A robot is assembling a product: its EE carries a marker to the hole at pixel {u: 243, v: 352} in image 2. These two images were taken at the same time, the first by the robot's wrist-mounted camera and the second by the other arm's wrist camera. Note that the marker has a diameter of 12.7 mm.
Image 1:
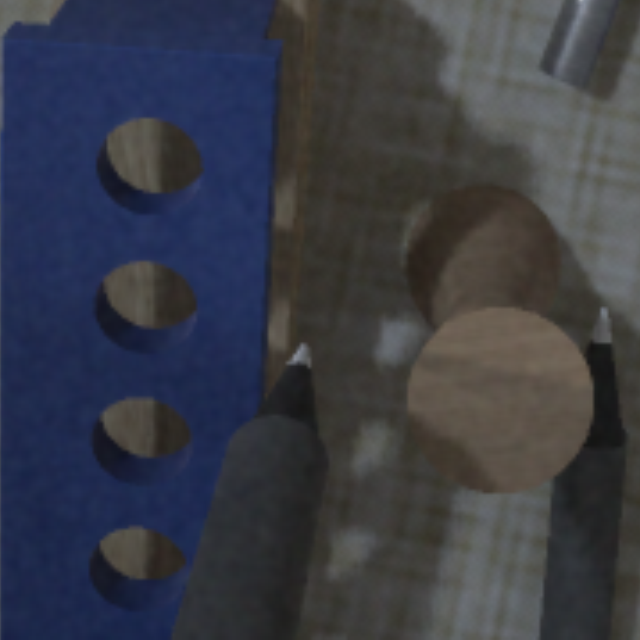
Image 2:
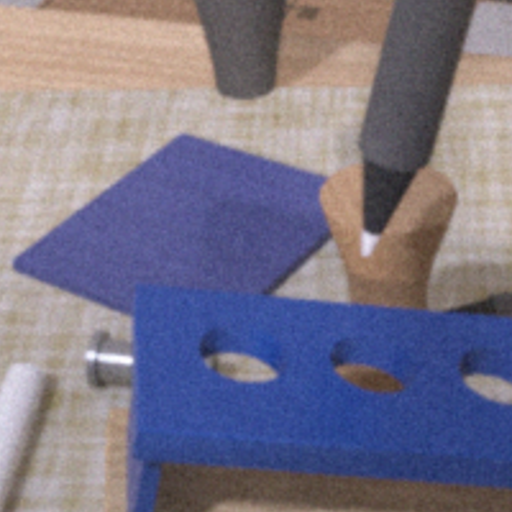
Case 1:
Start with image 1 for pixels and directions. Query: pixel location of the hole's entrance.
[149, 167]
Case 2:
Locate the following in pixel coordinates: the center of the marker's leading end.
[304, 348]
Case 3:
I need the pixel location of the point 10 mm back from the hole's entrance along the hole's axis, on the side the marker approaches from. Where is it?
[134, 204]
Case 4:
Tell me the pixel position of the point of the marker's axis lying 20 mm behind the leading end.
[280, 448]
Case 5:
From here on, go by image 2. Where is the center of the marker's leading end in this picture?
[366, 254]
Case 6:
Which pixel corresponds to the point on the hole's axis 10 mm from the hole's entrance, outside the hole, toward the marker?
[253, 303]
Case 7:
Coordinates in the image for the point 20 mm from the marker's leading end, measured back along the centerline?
[391, 160]
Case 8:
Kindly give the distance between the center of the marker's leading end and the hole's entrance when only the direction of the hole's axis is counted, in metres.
0.006 m
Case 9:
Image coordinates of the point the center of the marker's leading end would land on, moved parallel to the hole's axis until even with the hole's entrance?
[359, 282]
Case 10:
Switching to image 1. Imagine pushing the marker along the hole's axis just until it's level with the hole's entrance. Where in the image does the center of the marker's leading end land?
[308, 322]
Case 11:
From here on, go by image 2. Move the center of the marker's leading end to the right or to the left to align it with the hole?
Left
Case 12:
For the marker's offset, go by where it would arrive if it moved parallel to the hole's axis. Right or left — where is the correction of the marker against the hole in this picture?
Left
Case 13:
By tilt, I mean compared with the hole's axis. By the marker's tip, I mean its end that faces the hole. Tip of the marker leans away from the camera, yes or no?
Yes
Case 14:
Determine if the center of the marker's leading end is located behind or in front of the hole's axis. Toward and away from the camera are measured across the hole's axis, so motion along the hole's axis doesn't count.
Behind
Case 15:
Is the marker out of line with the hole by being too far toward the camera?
No
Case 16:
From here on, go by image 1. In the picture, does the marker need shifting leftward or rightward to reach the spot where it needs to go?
It needs shifting leftward.
